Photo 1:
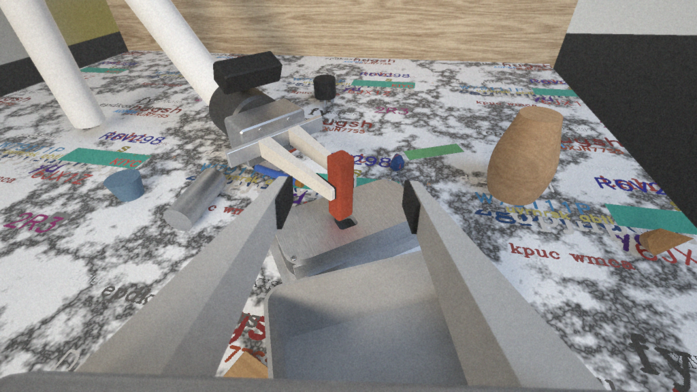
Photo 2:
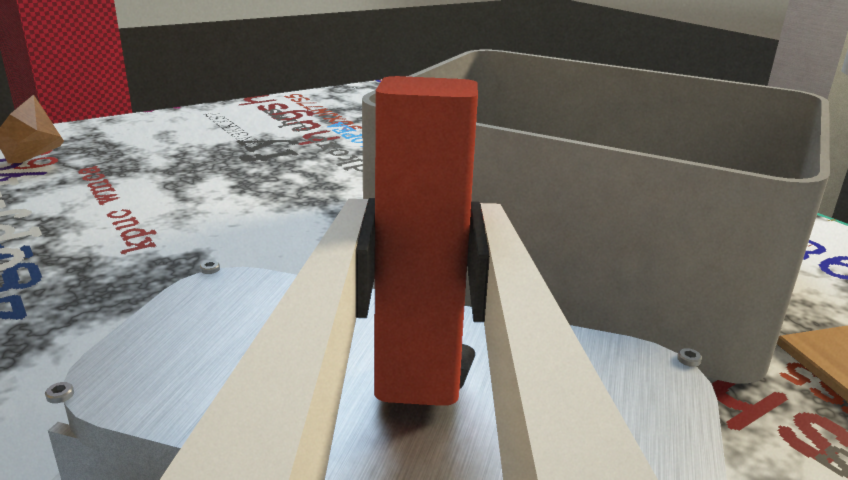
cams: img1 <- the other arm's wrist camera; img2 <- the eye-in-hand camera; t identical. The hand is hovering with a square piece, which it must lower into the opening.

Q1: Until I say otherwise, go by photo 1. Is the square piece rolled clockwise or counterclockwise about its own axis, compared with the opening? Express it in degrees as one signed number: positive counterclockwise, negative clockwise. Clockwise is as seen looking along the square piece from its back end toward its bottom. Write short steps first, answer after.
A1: Across its bottom, its midline runs from (333, 216) to (347, 208)
Matched to the opening, that would run from (332, 215) to (349, 209)
So it's rolled about 13° counterclockwise
Answer: +13
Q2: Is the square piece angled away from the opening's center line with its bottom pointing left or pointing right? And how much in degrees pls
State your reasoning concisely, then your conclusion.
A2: Bottom at (340, 212)
50 mm back along its center line: (340, 171)
If it were straight, that would be at (338, 169)
The difference has a component of 2.5 px right
At about 1.16 px/mm, that's 2.5 / 1.16 = 2.2 mm
Its back end leans asin(2.2 / 50) = 3° that way, so its bottom points left
Answer: 3° left
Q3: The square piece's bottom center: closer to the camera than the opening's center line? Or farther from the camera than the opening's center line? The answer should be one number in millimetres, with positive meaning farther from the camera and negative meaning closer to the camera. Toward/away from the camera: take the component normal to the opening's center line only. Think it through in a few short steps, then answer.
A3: Photo 1: bottom at (340, 212), opening at (345, 220)
Photo 2: bottom at (418, 379), opening at (430, 361)
Let g be the gap along the axis, d the offset away from photo 1's camera, and s the offset to the right in photo 1
s ≈ -4.3 mm
In photo 1 it looks 8.7 mm out along the axis: 0.72 g + 0.69 d + 0.01 s = 8.7
In photo 2 it looks -3.9 mm out along the axis: 0.8 g - 0.47 d + 0.37 s = -3.9
Solving: g = 2.8 mm, d = 9.7 mm
Answer: +9.7
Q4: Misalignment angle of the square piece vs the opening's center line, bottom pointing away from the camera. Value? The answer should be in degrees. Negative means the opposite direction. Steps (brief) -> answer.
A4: Bottom at (340, 212)
50 mm back along its center line: (340, 171)
If it were straight, that would be at (338, 169)
The difference has a component of 1.8 px closer to the camera
At about 0.65 px/mm, that's 1.8 / 0.65 = 2.8 mm
Its back end leans asin(2.8 / 50) = 3° that way, so its bottom points farther from the camera
Answer: +3
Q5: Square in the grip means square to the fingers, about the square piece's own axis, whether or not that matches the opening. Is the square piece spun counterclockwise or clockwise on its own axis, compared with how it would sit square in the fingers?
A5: Clockwise
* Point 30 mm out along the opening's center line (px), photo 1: (344, 196)
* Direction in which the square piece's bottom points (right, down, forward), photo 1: [-0.02, 0.74, 0.67]
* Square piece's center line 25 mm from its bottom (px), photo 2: (421, 276)
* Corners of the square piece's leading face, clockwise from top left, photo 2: (381, 354), (459, 359), (458, 406), (371, 401)
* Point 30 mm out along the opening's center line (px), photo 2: (435, 248)
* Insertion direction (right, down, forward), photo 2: [-0.03, 0.89, 0.45]
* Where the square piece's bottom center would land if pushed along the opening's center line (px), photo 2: (417, 389)
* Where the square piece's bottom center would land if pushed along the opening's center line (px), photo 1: (340, 214)
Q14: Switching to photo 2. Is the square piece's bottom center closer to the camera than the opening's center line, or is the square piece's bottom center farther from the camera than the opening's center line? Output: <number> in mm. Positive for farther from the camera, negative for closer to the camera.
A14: -10.3
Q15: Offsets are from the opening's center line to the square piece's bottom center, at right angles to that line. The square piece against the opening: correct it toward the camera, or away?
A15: away
